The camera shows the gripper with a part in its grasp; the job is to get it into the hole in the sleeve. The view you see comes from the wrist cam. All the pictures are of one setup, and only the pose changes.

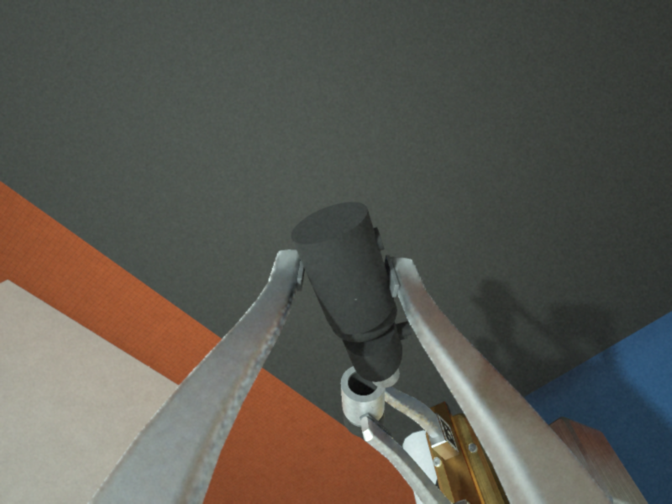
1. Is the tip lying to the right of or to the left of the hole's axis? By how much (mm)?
right, 9 mm

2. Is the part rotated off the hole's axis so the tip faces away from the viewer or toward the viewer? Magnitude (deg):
toward, 1°

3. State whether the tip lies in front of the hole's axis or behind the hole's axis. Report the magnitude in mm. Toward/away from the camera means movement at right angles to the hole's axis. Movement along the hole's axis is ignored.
in front, 6 mm

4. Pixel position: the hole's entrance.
x=362, y=382

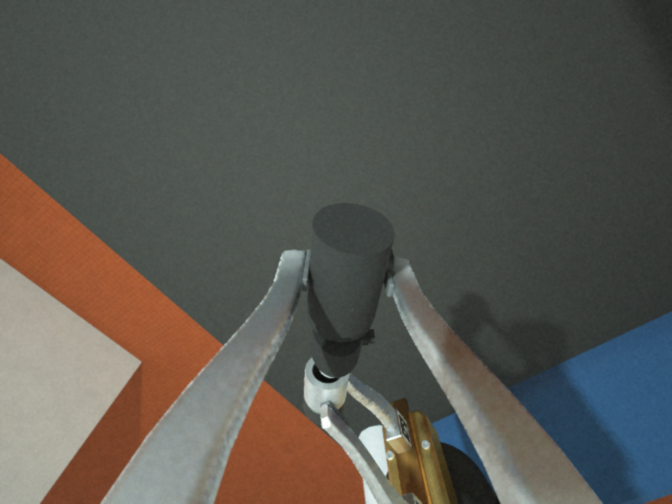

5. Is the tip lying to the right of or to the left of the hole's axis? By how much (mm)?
right, 2 mm

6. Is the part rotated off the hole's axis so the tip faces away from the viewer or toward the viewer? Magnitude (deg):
away, 4°

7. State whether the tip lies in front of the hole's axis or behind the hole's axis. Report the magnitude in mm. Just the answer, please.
in front, 1 mm

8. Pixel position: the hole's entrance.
x=327, y=370

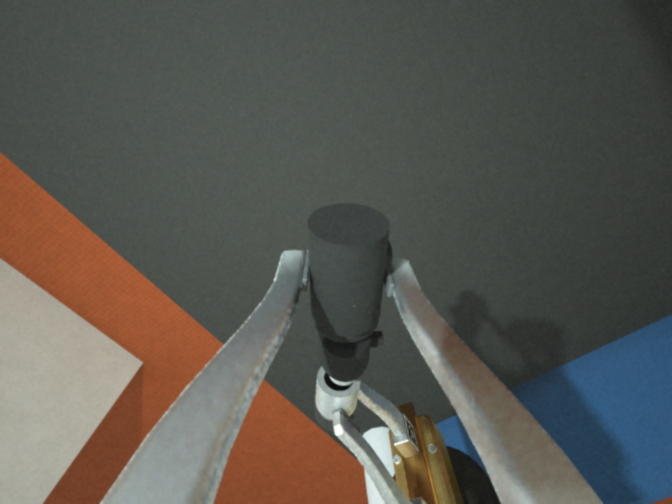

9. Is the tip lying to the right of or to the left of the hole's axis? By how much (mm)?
right, 1 mm

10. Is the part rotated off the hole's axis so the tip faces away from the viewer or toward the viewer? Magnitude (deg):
away, 1°

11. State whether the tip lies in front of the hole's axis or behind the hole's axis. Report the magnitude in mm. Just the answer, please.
in front, 5 mm

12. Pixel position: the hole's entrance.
x=338, y=377

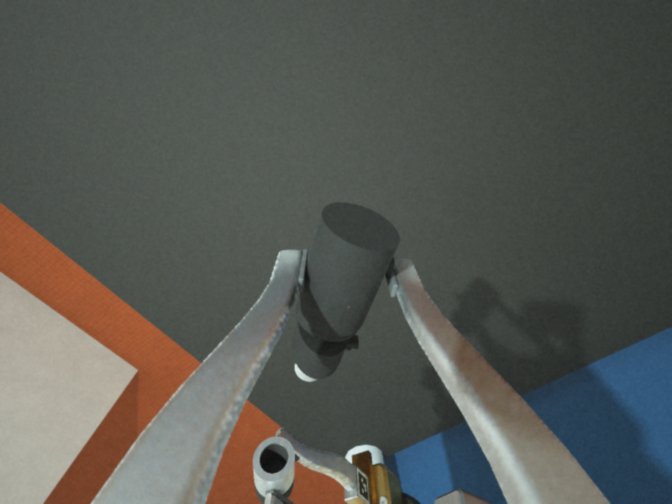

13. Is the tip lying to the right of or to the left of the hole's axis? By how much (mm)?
right, 13 mm

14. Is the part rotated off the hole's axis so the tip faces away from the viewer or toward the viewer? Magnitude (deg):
away, 2°

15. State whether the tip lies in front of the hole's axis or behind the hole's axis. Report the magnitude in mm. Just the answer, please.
behind, 6 mm

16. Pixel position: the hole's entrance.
x=274, y=457
